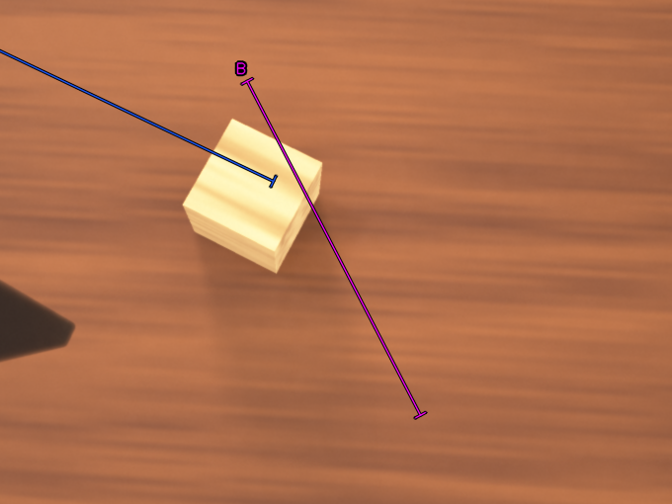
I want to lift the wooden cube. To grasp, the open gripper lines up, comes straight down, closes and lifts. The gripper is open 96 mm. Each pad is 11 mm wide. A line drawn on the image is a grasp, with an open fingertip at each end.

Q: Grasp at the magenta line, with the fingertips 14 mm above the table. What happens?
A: It slips out as the fingers close.
